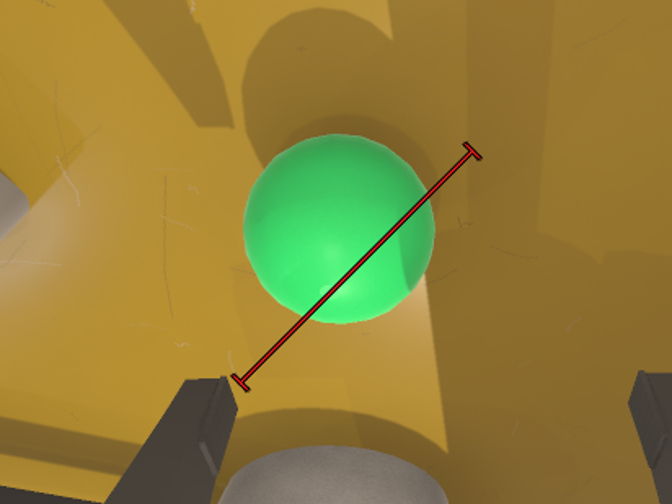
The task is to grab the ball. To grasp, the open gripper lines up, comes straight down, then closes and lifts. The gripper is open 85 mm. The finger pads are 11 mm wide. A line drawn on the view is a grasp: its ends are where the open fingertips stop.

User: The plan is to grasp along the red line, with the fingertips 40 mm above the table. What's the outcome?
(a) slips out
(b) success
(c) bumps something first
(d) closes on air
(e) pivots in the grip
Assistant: a
